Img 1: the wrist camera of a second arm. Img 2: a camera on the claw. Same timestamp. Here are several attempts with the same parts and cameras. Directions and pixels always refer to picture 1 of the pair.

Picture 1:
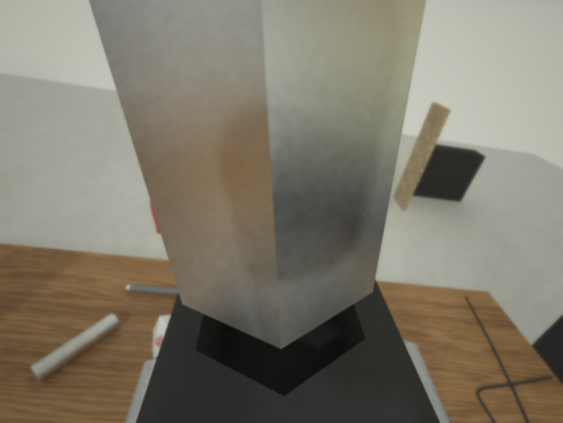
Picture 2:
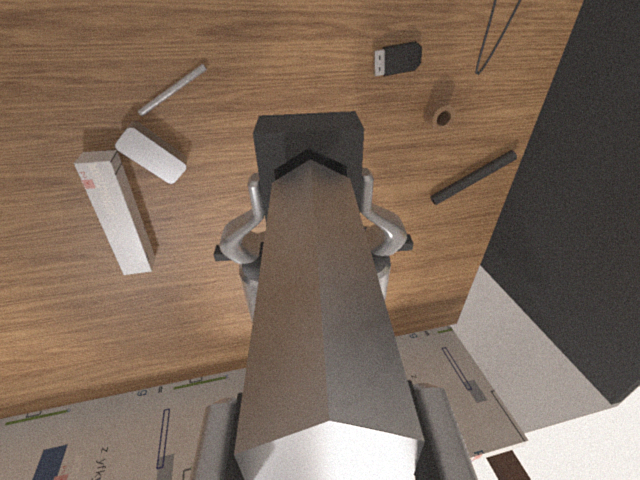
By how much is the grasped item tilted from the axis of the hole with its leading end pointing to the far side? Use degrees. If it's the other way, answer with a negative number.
0
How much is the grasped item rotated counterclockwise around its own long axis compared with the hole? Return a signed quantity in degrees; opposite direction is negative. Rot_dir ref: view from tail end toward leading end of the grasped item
0
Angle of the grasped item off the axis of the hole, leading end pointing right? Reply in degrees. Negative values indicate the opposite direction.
0
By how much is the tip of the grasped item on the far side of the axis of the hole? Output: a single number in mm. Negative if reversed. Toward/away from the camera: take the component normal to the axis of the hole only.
0.0
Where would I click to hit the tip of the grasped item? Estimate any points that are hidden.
(276, 261)
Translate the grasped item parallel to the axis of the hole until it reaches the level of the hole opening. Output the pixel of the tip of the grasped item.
(278, 305)
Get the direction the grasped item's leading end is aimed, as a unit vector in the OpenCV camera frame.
[0.03, 0.85, 0.53]

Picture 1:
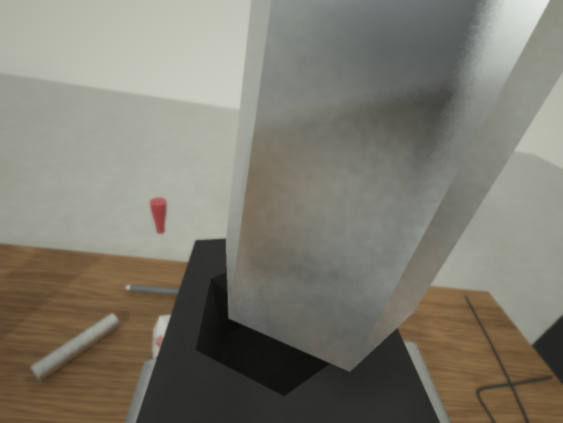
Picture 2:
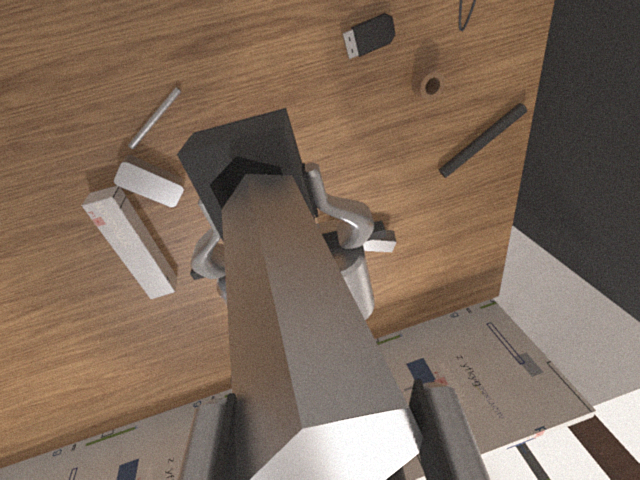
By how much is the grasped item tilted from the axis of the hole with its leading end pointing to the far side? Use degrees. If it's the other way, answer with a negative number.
-1
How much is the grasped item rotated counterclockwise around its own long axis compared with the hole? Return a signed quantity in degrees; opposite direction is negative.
7
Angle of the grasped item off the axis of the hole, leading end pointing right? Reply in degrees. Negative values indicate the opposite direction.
-12
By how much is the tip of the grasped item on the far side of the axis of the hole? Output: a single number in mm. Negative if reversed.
-2.5
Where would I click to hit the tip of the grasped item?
(313, 274)
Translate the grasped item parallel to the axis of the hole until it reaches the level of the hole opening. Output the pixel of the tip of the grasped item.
(312, 315)
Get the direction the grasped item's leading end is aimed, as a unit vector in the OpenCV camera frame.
[-0.18, 0.84, 0.51]

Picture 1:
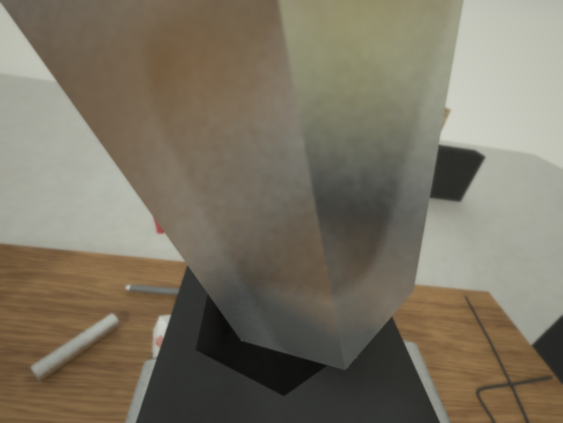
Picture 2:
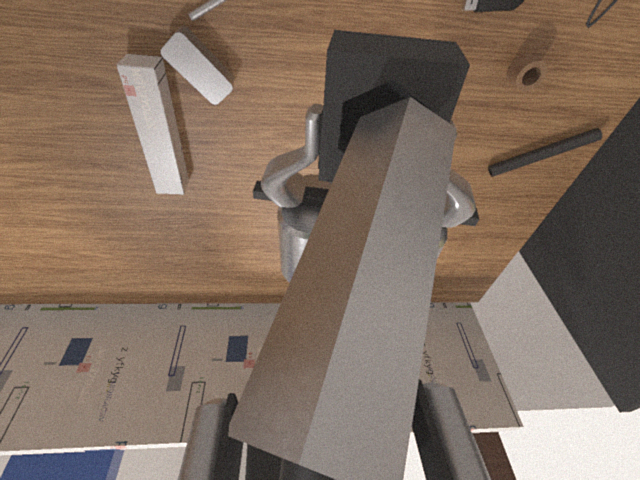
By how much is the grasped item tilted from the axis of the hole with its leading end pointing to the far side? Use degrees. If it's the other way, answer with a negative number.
12
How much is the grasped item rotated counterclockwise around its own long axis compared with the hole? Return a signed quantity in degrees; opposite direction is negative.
6
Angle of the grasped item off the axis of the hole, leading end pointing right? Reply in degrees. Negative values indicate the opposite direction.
10
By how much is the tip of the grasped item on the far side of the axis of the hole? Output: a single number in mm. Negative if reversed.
0.5
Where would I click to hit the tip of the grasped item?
(313, 274)
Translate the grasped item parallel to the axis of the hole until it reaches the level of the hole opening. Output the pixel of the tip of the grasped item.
(312, 303)
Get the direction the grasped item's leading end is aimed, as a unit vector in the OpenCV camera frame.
[0.21, 0.71, 0.67]
